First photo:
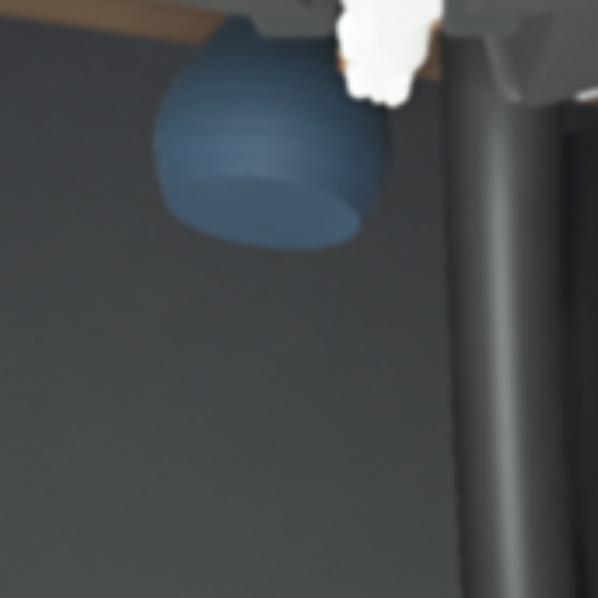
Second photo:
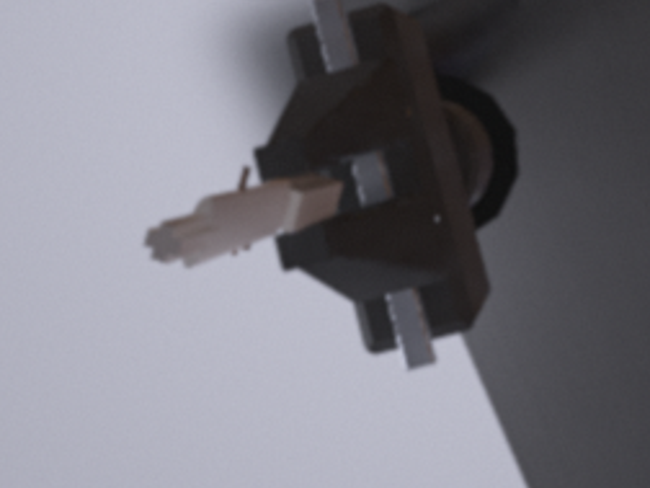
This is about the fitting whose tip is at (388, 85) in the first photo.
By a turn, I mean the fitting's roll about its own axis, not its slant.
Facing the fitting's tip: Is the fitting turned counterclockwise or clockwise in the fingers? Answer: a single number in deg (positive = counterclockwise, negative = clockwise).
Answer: -31.1
